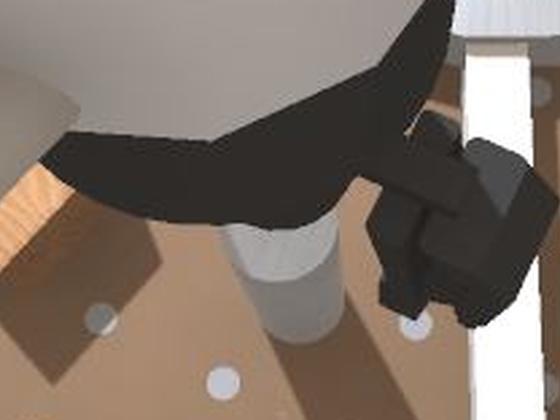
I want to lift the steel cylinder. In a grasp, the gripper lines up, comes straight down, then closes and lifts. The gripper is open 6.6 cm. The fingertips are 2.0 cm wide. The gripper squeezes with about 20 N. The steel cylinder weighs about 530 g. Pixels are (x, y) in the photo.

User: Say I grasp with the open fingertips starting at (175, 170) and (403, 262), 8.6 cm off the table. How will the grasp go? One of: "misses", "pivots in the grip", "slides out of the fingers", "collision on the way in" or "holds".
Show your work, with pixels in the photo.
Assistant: Way in: clear.
The fingers overlap it by 0.5 cm from their tips.
Width at the pads: 3.0 cm
Once gripped, the pads press on it head-on.
Weight: about 530 g
Center of mass: (290, 266), 0.4 cm horizontally from the middle of where it's gripped
The pads can hold that.
Answer: holds
